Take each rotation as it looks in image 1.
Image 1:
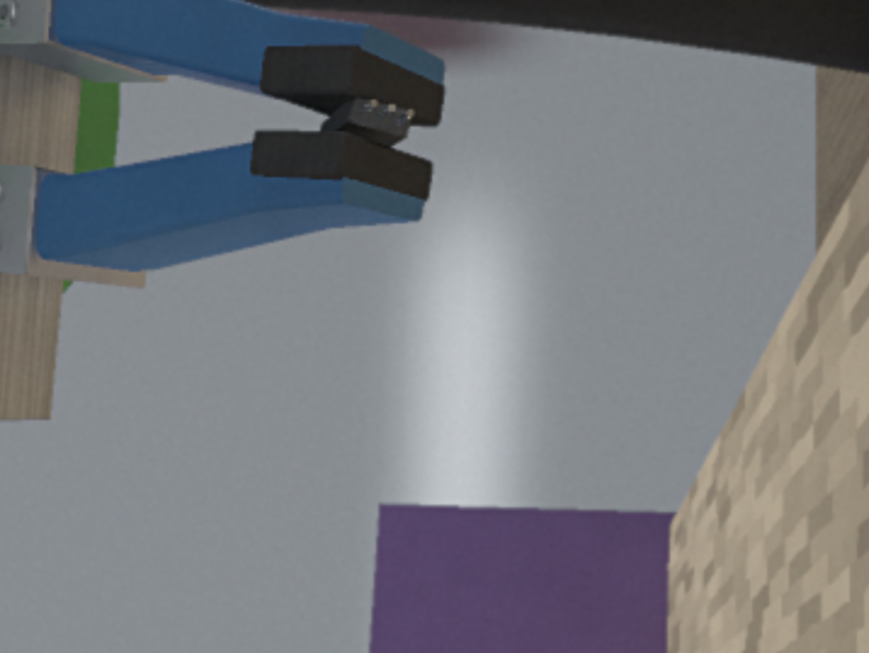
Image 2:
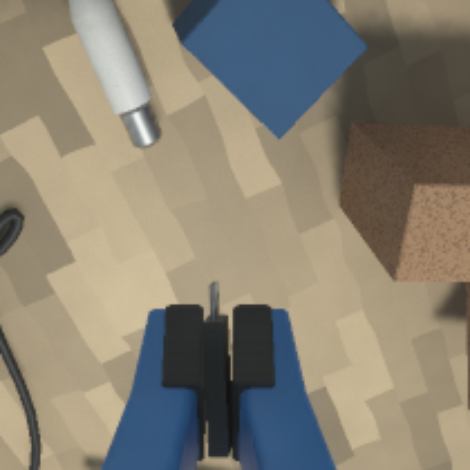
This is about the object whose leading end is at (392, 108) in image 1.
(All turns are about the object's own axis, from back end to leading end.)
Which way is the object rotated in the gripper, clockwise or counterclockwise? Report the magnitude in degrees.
clockwise, 7°
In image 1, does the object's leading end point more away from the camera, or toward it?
toward
